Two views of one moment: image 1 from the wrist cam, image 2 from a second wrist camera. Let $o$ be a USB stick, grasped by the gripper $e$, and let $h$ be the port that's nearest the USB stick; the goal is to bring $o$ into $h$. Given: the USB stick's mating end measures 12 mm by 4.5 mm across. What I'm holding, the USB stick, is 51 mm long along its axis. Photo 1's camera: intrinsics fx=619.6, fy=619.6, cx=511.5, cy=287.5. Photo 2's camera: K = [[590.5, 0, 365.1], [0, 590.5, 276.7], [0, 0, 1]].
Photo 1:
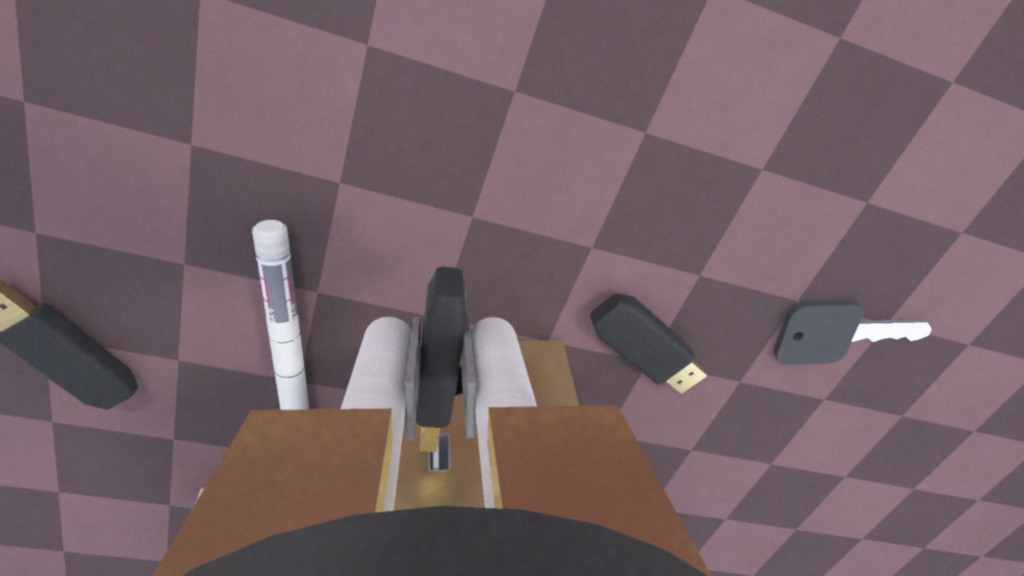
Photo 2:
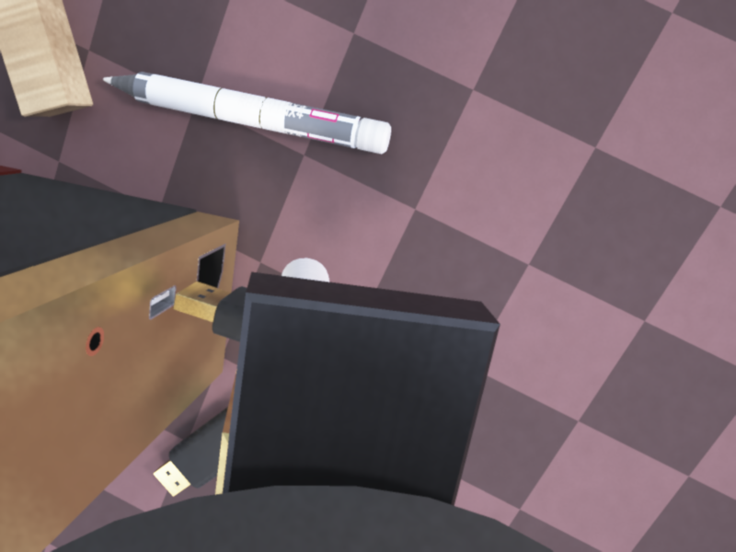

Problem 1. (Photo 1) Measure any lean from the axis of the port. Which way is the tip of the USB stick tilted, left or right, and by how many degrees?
Left, 6 degrees
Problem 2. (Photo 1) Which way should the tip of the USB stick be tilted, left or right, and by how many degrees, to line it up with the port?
Right, 6 degrees
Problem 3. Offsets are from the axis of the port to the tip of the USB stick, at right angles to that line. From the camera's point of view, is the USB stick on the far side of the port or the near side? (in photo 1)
The far side
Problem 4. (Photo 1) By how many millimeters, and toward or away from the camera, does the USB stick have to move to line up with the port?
1.3 mm toward the camera.
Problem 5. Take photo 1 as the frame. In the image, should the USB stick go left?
No
